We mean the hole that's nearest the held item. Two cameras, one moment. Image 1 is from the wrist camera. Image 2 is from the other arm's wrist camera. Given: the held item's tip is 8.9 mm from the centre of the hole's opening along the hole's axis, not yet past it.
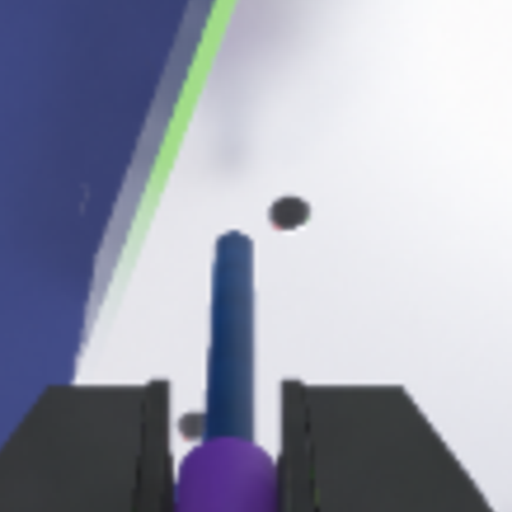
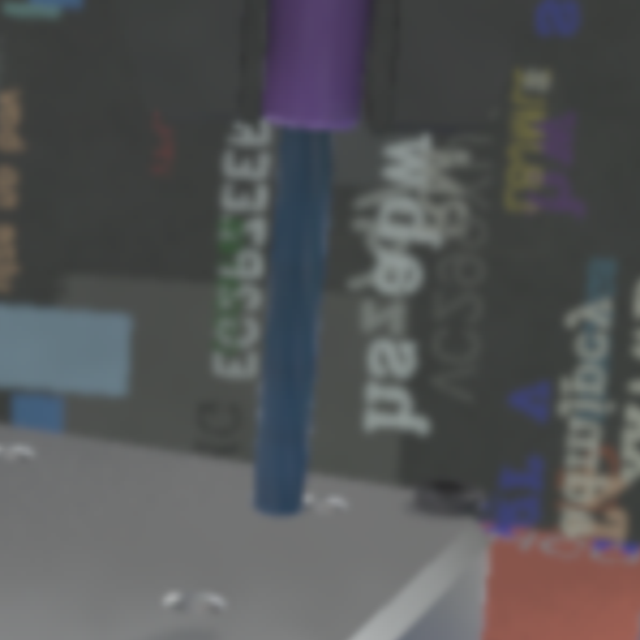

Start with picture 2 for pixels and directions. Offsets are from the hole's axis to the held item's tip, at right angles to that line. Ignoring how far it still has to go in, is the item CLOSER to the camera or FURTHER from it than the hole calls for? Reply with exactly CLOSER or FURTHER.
CLOSER

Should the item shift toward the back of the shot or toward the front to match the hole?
Toward the back

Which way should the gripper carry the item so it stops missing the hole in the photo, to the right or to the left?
It should carry it to the left.
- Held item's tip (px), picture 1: (233, 246)
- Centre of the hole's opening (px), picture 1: (289, 214)
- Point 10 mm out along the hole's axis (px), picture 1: (294, 264)
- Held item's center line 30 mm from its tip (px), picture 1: (228, 448)
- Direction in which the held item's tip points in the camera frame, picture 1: [0.02, -0.44, 0.90]
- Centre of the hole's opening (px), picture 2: (195, 603)
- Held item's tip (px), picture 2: (277, 510)
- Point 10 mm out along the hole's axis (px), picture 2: (201, 488)
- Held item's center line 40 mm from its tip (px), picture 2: (316, 30)
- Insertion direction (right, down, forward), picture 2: [-0.05, 0.98, 0.18]
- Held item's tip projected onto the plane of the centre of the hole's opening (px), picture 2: (270, 613)
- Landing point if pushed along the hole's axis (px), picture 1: (233, 203)
